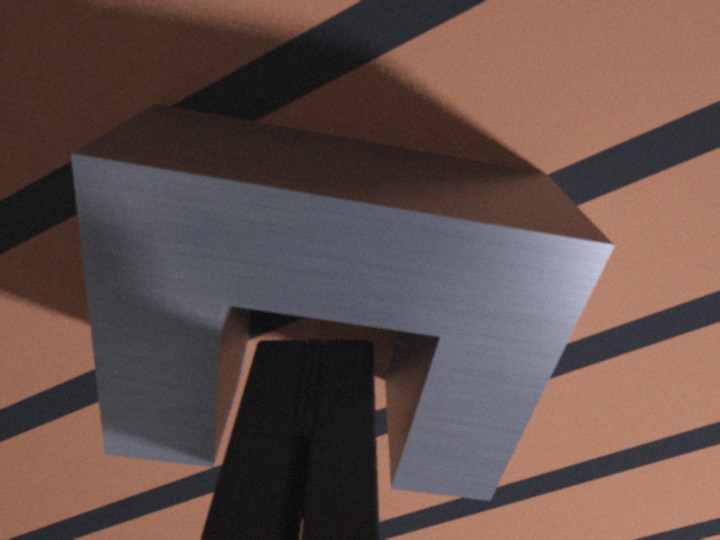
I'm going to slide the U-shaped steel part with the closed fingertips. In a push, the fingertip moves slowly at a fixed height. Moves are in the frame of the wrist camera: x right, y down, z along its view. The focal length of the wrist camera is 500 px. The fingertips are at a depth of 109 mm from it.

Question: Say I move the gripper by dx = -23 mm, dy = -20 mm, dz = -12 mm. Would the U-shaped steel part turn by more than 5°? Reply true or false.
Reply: true
